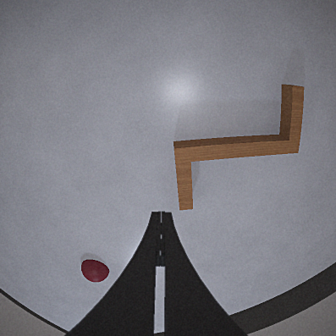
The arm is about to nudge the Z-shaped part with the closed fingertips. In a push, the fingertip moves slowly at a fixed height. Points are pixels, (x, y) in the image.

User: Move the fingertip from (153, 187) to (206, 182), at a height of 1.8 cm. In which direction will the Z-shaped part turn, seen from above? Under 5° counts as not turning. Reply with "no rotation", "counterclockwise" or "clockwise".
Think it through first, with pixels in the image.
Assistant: In the image, it goes mostly right.
The center of mass is at (240, 146).
The push's line passes below the center of mass.
Pushing right, below the center of mass, turns it counterclockwise.
Answer: counterclockwise
